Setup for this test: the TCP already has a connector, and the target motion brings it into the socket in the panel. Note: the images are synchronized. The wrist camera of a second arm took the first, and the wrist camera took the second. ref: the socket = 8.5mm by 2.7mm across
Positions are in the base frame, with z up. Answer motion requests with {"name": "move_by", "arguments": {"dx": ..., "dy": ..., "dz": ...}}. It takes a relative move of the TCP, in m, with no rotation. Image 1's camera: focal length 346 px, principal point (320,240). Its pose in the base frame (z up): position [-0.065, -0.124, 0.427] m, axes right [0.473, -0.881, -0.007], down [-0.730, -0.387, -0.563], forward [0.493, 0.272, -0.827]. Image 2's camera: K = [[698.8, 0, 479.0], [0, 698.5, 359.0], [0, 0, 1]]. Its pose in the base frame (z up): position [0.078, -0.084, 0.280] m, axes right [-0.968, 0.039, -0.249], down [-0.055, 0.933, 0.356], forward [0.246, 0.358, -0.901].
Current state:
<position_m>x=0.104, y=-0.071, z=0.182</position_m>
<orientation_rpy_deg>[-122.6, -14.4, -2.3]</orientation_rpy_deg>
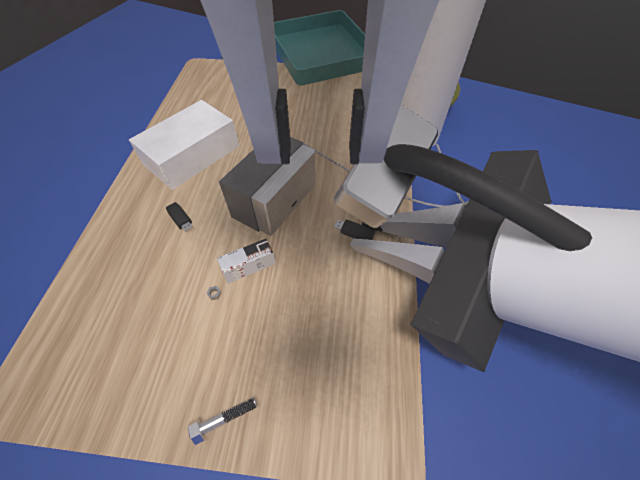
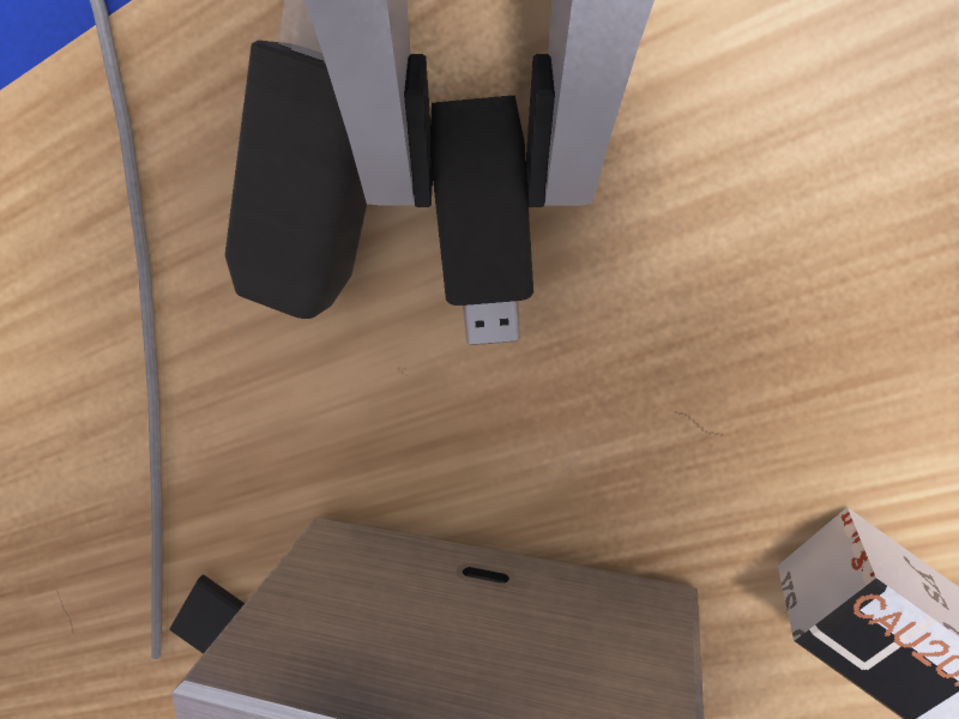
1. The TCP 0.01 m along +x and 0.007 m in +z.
{"name": "move_by", "arguments": {"dx": 0.010, "dy": 0.000, "dz": 0.007}}
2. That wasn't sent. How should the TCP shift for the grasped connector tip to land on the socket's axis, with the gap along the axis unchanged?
{"name": "move_by", "arguments": {"dx": 0.000, "dy": 0.000, "dz": -0.001}}
